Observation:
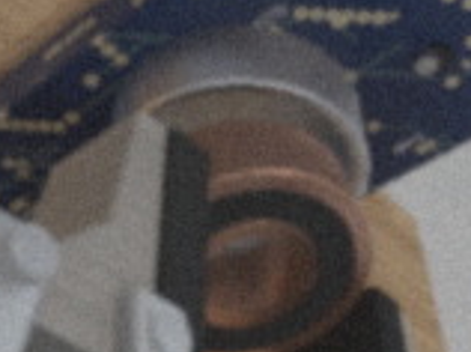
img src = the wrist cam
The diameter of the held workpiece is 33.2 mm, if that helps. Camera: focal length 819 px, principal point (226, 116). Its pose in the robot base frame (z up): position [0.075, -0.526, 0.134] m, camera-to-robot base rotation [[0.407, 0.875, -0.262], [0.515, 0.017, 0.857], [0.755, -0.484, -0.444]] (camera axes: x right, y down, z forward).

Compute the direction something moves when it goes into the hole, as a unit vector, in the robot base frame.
[-0.79, 0.61, 0.00]
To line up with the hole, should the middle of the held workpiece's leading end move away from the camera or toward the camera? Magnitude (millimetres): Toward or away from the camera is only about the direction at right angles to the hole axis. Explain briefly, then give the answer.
Leading end at (232, 220), hole at (238, 180)
Gap along the axis ≈ 9.2 mm
Pushed straight in, it lands at (231, 171)
Its miss has a component of 9.5 px toward the camera
Scale that way ≈ 4.67 px/mm
Offset = 9.5 / 4.67 = 2.0 mm
Answer: away, 2.0 mm
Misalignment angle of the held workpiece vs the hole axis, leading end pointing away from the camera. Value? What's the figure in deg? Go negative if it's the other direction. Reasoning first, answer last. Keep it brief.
Leading end at (232, 220)
10 mm back along its center line: (247, 271)
If it were straight, that would be at (233, 281)
The difference has a component of 7.5 px toward the camera
At about 4.7 px/mm, that's 7.5 / 4.7 = 1.6 mm
Its rear end leans asin(1.6 / 10) = 9° that way, so its leading end points away from the camera
Answer: 9
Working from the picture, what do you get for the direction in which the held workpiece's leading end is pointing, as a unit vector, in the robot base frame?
[-0.76, 0.60, -0.25]
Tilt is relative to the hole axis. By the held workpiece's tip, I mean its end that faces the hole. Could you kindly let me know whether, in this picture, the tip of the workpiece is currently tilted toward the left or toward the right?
The tip is tilted toward the left.
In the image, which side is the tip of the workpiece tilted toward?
Left
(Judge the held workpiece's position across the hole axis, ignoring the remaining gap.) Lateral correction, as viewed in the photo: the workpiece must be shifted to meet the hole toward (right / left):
Right
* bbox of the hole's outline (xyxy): [124, 95, 352, 251]
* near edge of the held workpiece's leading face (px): (226, 120)
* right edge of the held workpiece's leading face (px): (348, 203)
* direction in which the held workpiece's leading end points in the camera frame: [-0.19, -0.54, 0.82]
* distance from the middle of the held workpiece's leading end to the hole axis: 2.2 mm
